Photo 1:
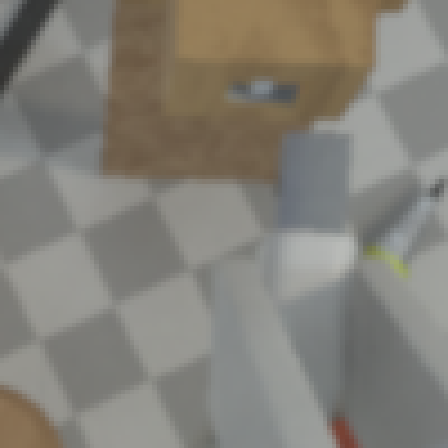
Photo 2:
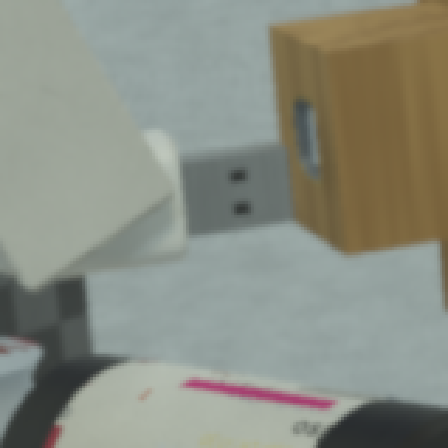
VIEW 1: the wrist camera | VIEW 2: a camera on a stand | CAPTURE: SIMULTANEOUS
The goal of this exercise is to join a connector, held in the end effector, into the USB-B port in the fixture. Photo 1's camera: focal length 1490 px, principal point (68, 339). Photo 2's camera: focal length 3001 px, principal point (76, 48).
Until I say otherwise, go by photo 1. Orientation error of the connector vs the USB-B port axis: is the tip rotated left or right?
Right
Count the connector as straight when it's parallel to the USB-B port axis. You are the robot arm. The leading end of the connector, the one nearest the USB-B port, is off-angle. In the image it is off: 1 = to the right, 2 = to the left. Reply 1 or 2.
1
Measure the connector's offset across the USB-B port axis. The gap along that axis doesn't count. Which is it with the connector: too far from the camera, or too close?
Too far from the camera, 3 mm.
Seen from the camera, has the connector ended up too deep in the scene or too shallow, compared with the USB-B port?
Too deep
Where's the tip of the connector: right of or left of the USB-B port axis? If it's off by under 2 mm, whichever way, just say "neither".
Right
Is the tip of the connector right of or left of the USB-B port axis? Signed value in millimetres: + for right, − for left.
6
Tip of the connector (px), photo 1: (314, 140)
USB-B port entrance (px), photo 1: (263, 92)
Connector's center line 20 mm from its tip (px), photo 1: (300, 311)
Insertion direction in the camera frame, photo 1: [0.03, -0.99, 0.13]
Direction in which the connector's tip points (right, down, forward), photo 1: [0.10, -0.99, 0.12]
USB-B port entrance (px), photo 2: (306, 137)
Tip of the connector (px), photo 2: (284, 177)
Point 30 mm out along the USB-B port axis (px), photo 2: (39, 179)
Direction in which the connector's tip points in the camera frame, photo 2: [0.98, -0.14, 0.14]
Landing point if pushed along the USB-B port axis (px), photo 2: (326, 171)
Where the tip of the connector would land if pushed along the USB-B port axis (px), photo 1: (315, 100)
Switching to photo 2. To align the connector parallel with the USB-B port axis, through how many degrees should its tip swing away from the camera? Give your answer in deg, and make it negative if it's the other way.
3.9
